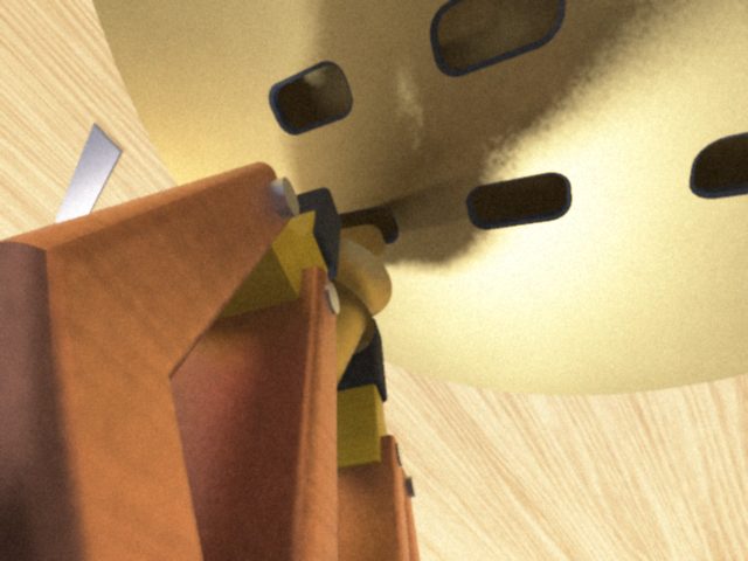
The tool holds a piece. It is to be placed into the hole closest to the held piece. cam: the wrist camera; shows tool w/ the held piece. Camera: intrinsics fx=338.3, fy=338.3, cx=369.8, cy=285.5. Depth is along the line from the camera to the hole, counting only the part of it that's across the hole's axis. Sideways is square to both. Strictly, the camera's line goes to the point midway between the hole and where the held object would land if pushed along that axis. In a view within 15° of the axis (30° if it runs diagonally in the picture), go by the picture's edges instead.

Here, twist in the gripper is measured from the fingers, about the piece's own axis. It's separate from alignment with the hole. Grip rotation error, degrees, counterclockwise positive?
+5°
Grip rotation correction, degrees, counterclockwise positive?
-5°
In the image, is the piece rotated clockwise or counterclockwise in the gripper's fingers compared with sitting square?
counterclockwise
